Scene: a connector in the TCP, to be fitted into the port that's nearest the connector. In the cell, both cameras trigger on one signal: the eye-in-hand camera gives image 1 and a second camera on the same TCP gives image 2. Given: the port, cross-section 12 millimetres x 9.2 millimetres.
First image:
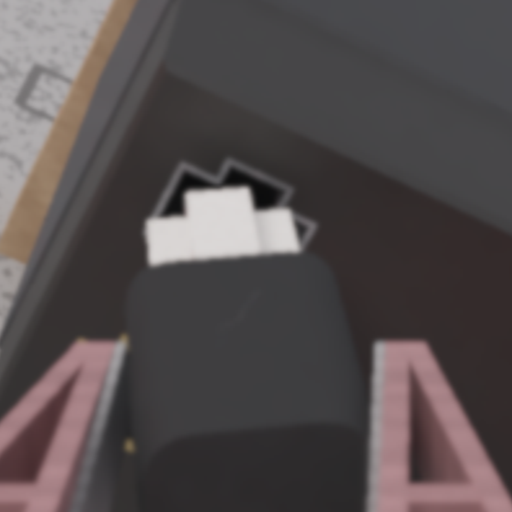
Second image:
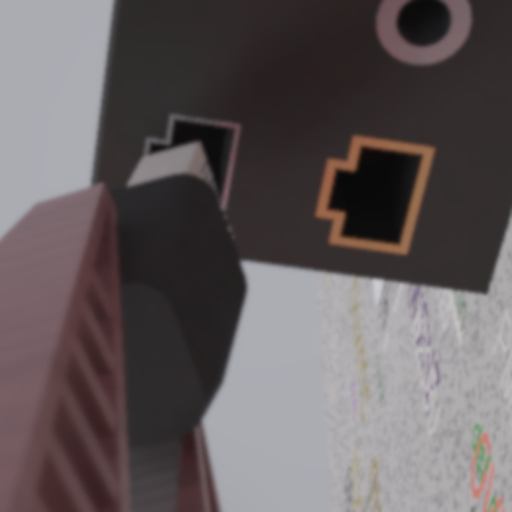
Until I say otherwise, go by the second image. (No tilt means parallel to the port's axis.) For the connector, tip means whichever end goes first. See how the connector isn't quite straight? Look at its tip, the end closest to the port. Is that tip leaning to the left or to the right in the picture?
Right
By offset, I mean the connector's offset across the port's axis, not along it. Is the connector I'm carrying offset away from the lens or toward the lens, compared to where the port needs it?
It's offset away from the lens.
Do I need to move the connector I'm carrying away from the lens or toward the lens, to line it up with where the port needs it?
I need to move it toward the lens.
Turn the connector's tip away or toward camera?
toward
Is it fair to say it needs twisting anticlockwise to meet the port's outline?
No
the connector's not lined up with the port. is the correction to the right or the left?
to the right
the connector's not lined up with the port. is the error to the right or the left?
to the left
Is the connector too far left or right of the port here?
left
